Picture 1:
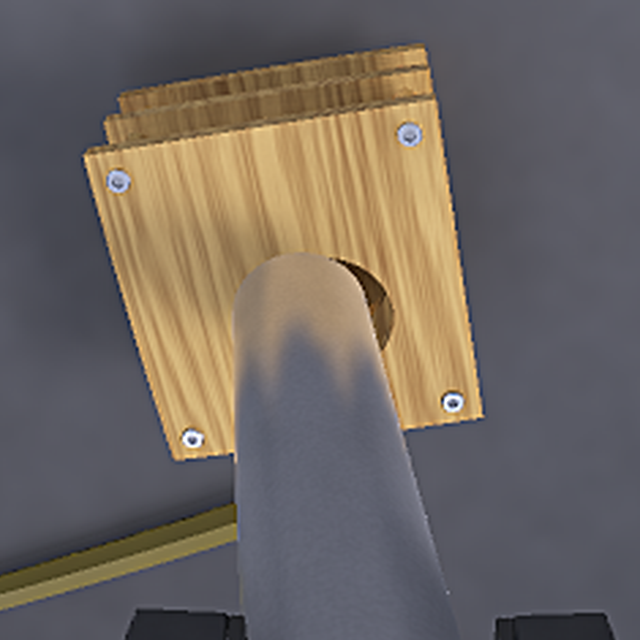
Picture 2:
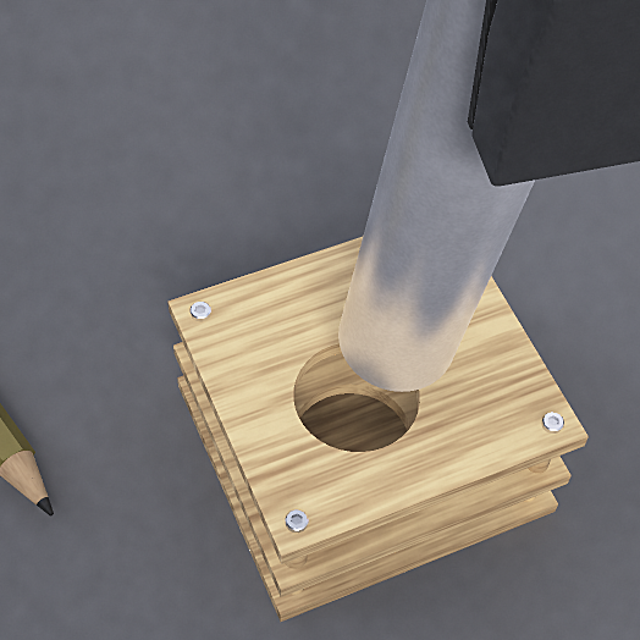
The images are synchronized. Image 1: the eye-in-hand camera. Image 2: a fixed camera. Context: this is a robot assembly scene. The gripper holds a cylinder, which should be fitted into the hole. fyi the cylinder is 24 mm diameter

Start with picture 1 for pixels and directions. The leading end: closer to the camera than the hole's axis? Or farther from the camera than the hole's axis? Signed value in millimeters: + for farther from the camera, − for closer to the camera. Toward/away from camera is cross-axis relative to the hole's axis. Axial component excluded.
-8.3
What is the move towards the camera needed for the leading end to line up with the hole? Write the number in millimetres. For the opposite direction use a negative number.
-8.3
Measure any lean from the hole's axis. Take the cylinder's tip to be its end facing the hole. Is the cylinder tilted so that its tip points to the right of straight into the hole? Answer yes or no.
no
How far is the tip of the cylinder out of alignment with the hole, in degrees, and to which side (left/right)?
6 degrees, left
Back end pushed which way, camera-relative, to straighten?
Away from the camera.
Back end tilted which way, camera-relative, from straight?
Toward the camera.
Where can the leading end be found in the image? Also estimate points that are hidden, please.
(299, 309)
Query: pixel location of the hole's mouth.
(324, 319)
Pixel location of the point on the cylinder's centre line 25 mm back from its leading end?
(308, 378)
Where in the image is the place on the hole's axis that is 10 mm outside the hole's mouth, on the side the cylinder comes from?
(323, 346)
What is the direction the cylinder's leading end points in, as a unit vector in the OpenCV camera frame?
[-0.18, -0.33, 0.93]
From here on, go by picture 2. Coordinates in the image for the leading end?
(395, 342)
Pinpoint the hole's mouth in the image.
(356, 395)
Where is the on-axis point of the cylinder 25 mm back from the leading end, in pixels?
(417, 281)
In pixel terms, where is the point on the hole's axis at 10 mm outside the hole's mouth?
(359, 371)
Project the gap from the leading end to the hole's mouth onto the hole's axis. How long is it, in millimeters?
11.5 mm
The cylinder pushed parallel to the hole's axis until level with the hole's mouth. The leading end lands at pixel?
(391, 371)
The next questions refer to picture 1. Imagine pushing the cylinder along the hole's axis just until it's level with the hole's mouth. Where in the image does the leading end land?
(301, 279)
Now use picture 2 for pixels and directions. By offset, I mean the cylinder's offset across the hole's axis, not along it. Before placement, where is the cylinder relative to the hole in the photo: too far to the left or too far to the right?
It's too far to the right.
